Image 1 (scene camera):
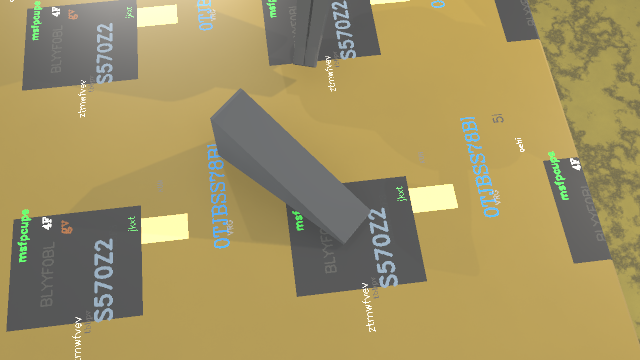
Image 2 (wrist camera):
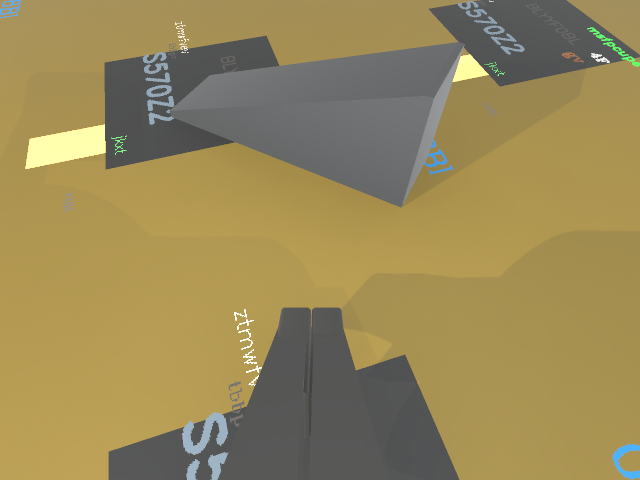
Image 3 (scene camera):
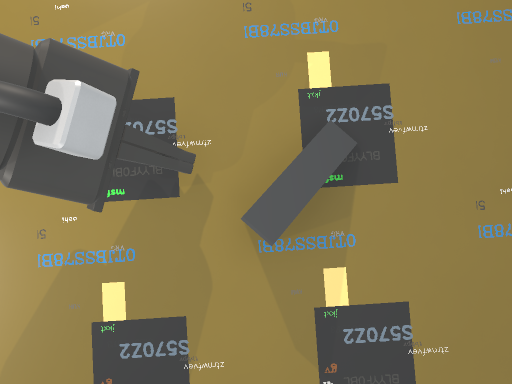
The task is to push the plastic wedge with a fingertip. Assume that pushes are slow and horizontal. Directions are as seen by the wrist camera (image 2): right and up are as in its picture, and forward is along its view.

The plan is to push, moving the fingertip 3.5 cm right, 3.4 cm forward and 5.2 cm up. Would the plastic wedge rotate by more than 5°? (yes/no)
yes

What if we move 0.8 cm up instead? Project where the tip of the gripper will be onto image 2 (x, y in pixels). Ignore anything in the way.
(311, 295)

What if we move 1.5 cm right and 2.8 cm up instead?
(370, 211)
